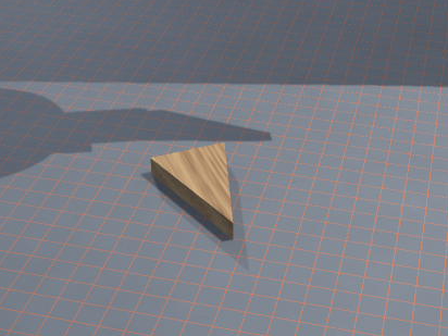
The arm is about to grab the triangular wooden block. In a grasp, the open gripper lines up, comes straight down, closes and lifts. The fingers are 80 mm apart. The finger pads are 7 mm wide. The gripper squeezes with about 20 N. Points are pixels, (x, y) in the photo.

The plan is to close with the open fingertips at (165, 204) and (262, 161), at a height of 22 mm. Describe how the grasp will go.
A finger catches its edge, and pushes it aside.
